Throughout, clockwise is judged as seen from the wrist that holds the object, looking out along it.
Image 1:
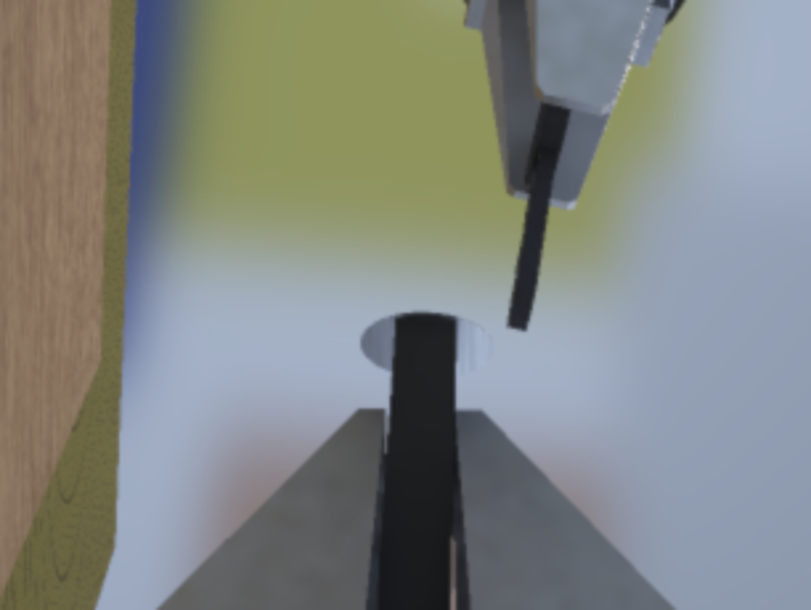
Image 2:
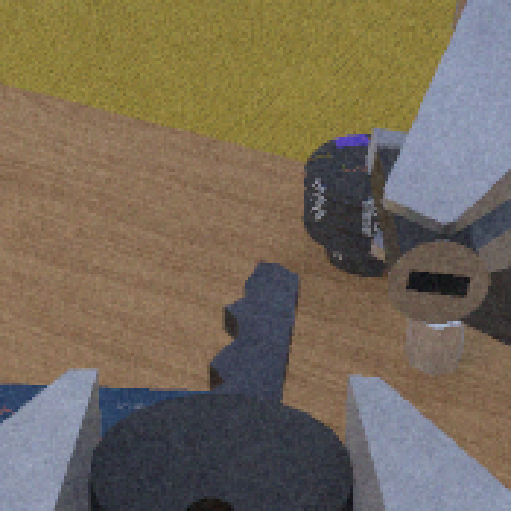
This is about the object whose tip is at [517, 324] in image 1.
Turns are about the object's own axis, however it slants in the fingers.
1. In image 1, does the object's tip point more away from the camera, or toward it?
Toward
